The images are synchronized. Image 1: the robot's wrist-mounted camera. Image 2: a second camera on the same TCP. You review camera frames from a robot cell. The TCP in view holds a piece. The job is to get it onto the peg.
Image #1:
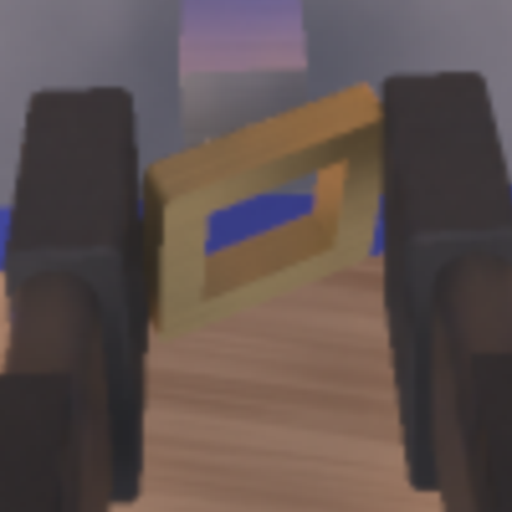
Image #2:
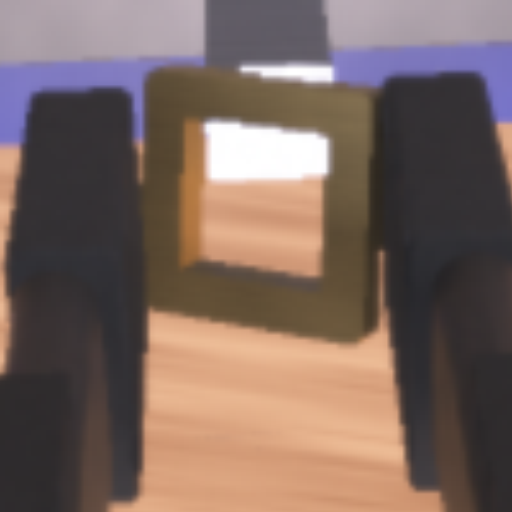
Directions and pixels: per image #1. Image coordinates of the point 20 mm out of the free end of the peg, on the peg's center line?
(250, 259)
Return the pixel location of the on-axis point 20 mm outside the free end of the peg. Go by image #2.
(278, 254)
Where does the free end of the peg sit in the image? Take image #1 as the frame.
(245, 124)
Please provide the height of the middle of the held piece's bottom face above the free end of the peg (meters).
0.011
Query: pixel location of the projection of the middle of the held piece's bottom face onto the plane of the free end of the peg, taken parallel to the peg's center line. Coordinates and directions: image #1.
(249, 123)
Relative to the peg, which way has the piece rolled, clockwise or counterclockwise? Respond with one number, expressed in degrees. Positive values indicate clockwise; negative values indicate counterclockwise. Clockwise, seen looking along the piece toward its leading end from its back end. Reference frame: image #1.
0
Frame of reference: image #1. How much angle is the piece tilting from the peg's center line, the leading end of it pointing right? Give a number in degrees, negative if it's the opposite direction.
-25
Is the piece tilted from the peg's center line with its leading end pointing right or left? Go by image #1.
Left
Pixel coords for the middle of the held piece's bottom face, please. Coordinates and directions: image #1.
(251, 195)
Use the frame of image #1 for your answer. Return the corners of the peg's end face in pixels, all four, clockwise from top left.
(179, 73), (306, 67), (310, 174), (186, 180)
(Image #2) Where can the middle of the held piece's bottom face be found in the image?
(271, 194)
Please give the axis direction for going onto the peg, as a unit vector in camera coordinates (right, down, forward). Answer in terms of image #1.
[-0.01, -0.40, 0.92]
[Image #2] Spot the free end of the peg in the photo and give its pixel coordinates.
(271, 123)
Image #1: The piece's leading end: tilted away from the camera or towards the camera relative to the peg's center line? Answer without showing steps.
Towards
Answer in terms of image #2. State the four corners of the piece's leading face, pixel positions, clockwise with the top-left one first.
(166, 61), (390, 87), (380, 335), (159, 296)
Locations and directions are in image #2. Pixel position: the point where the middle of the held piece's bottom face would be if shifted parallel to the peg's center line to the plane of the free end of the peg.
(267, 124)
